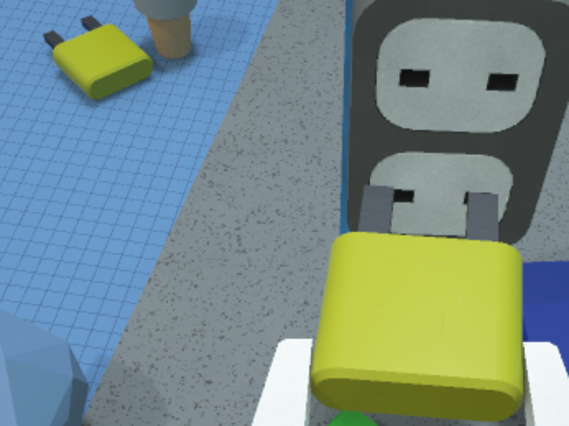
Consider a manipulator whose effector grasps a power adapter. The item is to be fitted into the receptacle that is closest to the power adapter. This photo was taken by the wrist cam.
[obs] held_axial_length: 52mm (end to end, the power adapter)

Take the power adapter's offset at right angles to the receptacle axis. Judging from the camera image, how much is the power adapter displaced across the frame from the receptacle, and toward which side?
8.4 mm toward the left

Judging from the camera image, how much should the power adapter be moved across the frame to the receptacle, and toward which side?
8.4 mm toward the right

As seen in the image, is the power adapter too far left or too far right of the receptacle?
Too far left

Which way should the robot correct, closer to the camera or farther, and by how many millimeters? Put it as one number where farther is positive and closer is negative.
+7.2 mm

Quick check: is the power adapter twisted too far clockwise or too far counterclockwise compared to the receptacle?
counterclockwise

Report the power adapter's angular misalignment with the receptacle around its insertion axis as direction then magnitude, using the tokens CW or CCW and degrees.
CCW 3

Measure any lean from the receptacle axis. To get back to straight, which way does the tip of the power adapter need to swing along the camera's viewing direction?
Toward the camera

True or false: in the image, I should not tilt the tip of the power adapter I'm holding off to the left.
False
